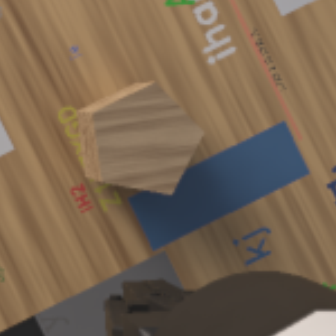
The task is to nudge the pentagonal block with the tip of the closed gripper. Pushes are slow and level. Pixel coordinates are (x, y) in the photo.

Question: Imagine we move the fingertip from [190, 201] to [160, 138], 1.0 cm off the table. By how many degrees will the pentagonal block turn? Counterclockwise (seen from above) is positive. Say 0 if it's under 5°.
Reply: 28
